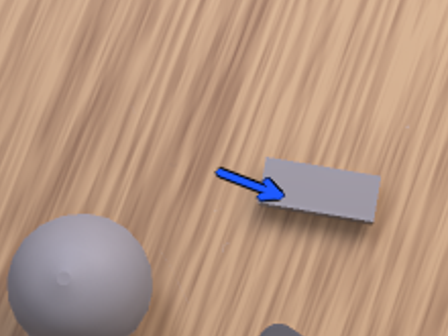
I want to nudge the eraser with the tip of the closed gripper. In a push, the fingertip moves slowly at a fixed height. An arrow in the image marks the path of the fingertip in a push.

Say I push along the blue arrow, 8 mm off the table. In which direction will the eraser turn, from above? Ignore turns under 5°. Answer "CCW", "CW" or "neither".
CCW
